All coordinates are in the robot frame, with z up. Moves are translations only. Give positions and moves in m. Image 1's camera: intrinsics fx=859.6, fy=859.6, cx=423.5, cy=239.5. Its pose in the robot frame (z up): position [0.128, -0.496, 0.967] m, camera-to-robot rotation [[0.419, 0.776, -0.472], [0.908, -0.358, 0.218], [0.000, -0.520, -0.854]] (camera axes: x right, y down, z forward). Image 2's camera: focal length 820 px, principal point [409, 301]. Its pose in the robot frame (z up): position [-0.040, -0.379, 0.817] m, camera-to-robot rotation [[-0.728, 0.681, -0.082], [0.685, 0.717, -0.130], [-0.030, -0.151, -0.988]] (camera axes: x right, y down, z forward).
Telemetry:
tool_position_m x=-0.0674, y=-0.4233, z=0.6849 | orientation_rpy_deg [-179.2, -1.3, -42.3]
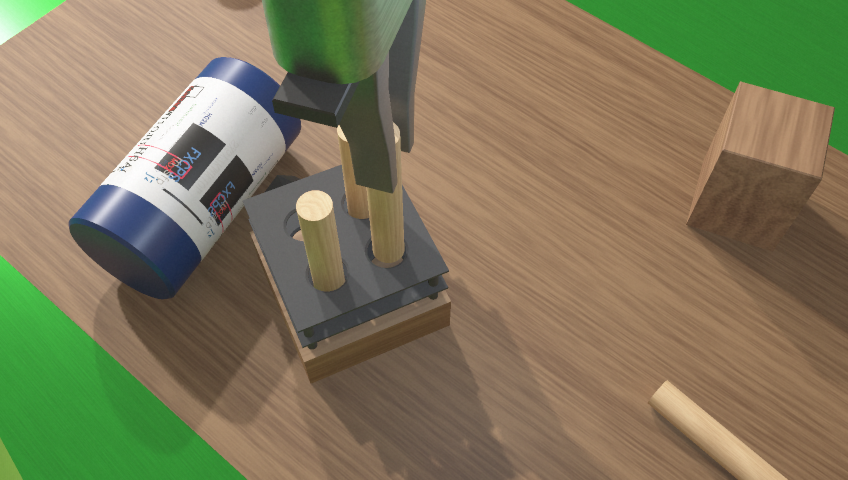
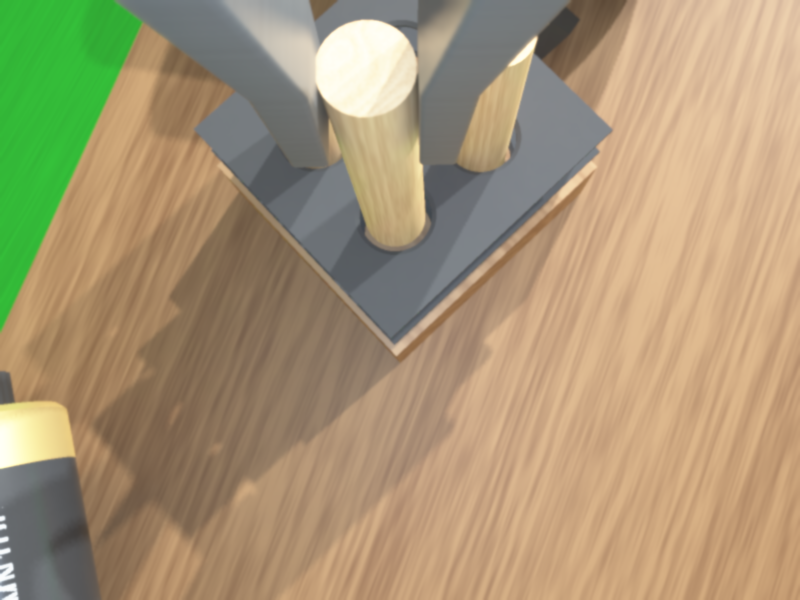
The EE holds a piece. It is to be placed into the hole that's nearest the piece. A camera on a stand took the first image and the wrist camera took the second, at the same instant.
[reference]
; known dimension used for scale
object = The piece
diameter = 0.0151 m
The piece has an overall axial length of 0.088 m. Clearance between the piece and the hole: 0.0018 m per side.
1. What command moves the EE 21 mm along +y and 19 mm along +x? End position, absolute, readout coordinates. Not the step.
x=-0.0484, y=-0.4023, z=0.6849

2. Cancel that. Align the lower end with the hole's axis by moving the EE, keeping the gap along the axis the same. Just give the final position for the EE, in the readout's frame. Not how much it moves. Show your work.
Now at x=-0.0674, y=-0.4233, z=0.6849
Move by x=-0.0007, y=-0.0008, z=0.0000
x: -0.0674 - 0.0007 = -0.0681
y: -0.4233 - 0.0008 = -0.4241
z: 0.6849 + 0.0000 = 0.6849
Final answer: x=-0.0681, y=-0.4241, z=0.6849

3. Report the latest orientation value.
[-179.2, -1.3, -42.3]
